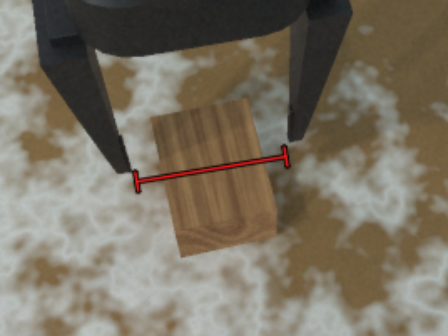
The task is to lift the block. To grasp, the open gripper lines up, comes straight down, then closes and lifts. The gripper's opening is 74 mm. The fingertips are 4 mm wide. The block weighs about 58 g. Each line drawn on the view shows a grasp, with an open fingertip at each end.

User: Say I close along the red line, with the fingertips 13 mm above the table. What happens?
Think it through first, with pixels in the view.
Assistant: Open fingertips: [136, 181] and [285, 156]
Way in: clear.
The fingers overlap it by 21 mm from their tips.
Width at the pads: 47 mm
Once gripped, the pads press on it head-on.
Weight: about 58 g
Center of mass: [214, 177], 7 mm horizontally from the middle of where it's gripped
The pads can hold that.
Answer: It's held firmly, and lifts cleanly.
